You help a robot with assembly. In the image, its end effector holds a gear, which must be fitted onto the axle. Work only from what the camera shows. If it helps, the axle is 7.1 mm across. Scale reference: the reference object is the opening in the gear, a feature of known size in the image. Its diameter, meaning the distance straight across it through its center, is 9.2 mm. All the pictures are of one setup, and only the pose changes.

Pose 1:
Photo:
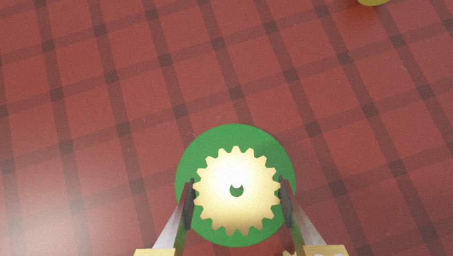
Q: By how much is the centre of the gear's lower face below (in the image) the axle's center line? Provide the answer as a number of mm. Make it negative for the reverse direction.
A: 4

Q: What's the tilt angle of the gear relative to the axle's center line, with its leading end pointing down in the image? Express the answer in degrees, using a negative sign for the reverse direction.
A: -2

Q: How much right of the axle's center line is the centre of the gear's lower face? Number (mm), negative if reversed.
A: 0
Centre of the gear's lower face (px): (236, 189)

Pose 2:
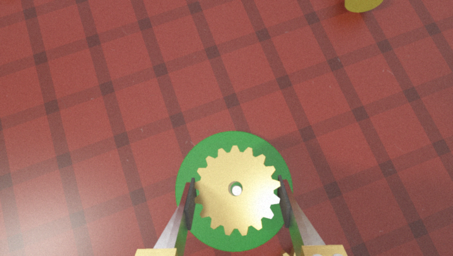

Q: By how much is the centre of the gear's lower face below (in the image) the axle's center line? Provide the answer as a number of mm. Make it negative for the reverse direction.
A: -1

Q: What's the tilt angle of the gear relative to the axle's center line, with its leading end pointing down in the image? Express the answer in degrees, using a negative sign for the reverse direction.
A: 4

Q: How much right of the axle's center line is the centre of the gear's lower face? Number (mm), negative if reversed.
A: 0
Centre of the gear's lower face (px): (237, 189)

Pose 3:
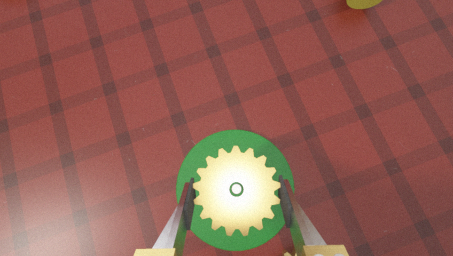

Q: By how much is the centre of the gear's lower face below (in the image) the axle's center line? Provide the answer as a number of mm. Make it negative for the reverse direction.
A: 0

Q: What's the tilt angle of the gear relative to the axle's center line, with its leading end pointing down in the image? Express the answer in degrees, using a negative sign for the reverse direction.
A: 0

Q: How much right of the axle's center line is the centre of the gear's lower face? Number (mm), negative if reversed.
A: 0
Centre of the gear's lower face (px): (236, 189)

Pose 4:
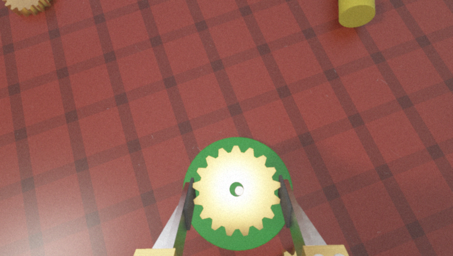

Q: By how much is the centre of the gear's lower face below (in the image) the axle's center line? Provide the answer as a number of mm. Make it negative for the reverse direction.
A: 0

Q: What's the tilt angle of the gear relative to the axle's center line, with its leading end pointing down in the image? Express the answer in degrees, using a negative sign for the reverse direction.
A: -2

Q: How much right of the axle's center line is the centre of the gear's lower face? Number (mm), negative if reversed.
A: -2
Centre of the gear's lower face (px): (236, 189)

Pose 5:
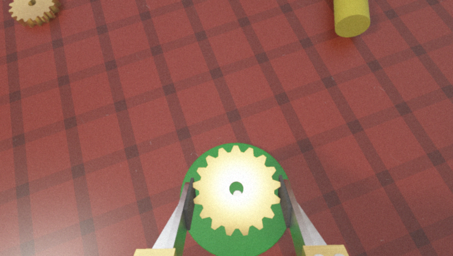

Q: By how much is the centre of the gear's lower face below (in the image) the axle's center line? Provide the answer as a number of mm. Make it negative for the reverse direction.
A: -2

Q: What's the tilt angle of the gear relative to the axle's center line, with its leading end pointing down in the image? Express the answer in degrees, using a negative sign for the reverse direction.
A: -4

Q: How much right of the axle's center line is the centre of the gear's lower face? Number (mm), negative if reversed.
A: -1
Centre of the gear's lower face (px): (236, 189)

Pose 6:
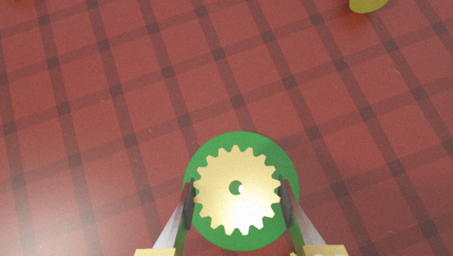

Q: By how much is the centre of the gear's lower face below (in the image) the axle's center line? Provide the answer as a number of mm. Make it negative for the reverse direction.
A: 0

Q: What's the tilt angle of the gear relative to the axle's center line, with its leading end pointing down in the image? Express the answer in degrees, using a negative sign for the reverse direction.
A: 6

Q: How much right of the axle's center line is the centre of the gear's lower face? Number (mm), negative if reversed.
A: -5
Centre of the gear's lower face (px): (236, 189)

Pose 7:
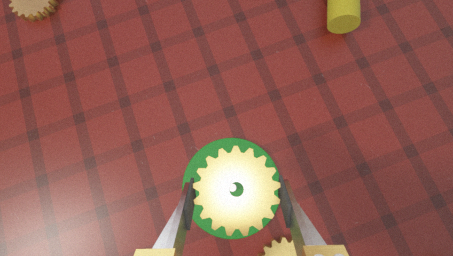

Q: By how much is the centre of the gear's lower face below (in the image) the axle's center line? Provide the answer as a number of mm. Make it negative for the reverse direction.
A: 1

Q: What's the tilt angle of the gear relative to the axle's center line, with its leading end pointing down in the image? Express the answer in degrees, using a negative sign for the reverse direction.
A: 0

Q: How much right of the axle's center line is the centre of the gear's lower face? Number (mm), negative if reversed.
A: 3
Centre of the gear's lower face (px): (236, 189)

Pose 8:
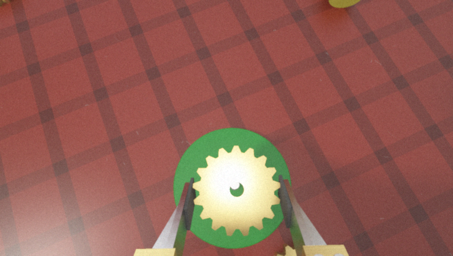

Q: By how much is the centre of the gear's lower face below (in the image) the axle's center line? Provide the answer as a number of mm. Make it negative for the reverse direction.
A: 3

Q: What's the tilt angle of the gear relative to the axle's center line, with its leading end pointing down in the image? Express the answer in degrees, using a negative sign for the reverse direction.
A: -2

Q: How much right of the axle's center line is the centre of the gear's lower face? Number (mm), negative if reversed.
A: 1
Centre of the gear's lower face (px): (236, 189)
